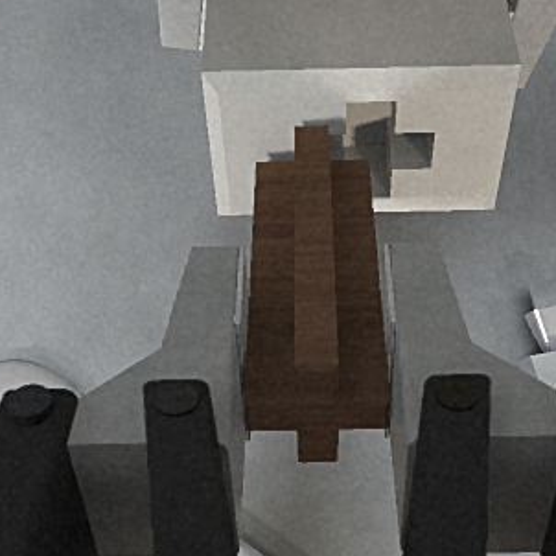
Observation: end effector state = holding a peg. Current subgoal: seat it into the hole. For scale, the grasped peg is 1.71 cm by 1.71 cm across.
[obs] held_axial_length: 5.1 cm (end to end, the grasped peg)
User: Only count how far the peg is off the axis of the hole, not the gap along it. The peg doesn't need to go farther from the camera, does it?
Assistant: No, it doesn't.
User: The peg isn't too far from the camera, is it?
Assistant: Yes, it is.
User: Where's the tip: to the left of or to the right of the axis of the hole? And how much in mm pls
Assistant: Left, 9 mm
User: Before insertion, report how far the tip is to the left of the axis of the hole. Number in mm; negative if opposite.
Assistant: 9
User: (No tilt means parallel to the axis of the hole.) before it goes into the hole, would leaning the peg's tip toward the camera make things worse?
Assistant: no
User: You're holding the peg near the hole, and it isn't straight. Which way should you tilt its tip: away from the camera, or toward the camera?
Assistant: toward
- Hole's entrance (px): x=369, y=152
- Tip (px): x=312, y=172
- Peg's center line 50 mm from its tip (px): x=317, y=415
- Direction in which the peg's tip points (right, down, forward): [-0.01, -0.70, 0.72]
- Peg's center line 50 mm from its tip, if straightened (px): x=320, y=452
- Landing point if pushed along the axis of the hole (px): x=312, y=162
